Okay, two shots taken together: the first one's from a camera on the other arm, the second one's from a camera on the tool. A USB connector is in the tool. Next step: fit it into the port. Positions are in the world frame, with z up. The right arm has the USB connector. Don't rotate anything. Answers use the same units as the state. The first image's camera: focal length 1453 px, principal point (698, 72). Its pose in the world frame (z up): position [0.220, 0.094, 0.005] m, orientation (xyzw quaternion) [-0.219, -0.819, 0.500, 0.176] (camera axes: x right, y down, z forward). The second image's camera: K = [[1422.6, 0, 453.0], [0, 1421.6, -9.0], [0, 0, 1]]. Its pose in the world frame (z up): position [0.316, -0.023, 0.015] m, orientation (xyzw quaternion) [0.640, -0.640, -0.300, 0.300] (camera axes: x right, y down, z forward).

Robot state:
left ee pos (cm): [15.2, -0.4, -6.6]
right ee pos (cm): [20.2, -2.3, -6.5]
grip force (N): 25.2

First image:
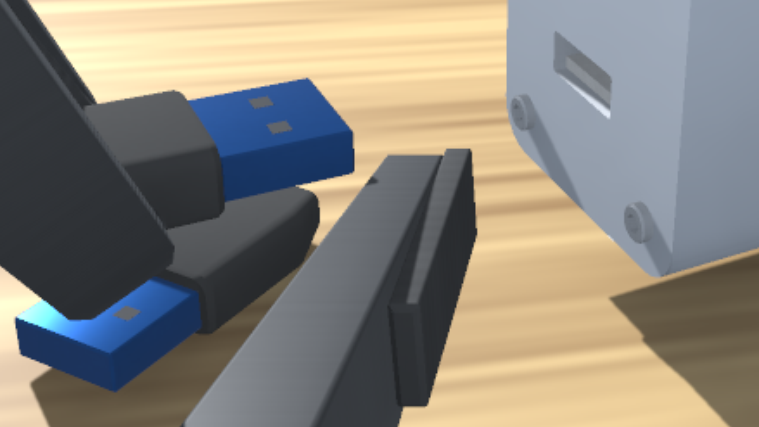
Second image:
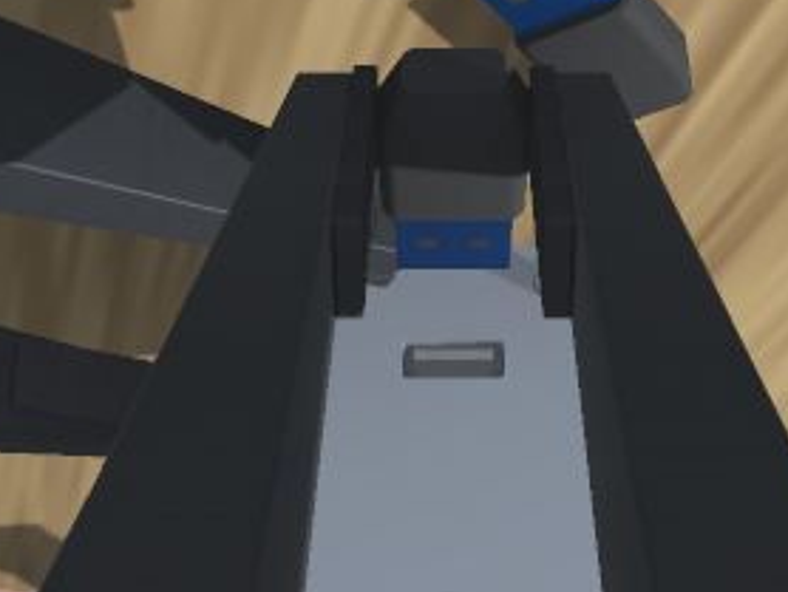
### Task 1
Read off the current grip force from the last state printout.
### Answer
25.2 N
